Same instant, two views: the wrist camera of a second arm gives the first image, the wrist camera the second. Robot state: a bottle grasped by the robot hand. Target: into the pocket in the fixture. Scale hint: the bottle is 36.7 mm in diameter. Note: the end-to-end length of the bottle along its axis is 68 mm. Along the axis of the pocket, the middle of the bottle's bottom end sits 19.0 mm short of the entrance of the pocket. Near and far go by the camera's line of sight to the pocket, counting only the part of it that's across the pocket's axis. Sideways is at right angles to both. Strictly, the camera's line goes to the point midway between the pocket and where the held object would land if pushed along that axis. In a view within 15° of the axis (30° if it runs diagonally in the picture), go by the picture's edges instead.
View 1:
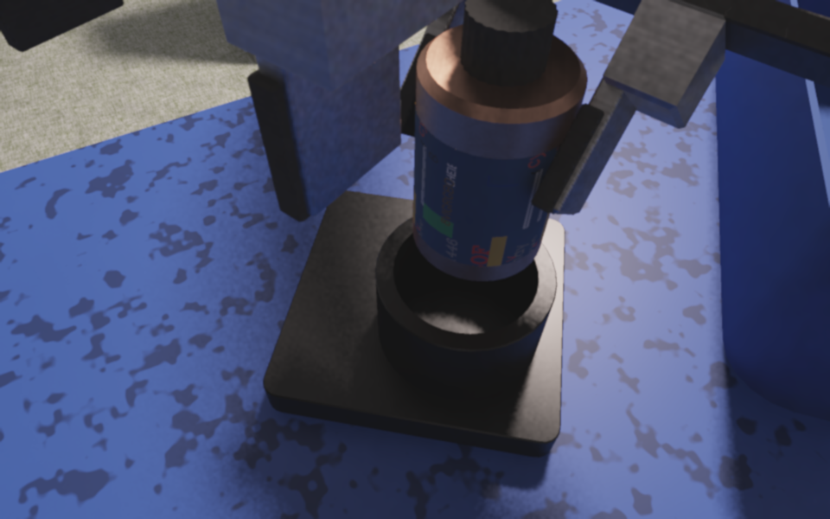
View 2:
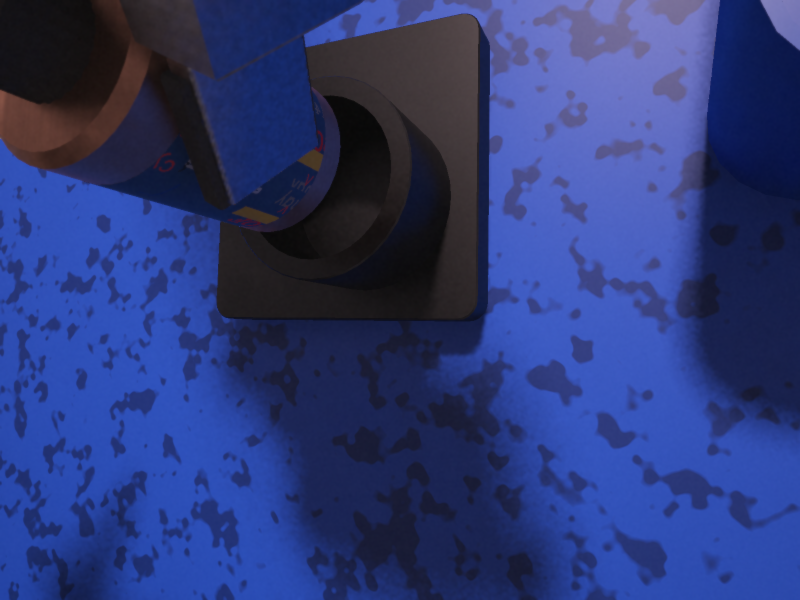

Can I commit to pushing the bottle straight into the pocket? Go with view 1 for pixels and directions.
Yes. It's lined up and straight, so push it straight in.
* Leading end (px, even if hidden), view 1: (476, 233)
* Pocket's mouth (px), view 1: (465, 270)
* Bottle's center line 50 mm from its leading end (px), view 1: (499, 85)
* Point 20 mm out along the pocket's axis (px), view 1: (472, 228)
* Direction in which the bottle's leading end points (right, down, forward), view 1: [-0.02, 0.62, 0.78]
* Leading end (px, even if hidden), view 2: (277, 158)
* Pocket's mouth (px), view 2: (315, 176)
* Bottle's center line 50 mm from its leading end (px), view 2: (89, 63)
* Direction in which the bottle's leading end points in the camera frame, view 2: [0.39, 0.08, 0.92]
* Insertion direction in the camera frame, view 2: [0.39, 0.08, 0.92]
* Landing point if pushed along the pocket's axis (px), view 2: (319, 179)
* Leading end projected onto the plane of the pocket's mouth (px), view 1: (470, 273)
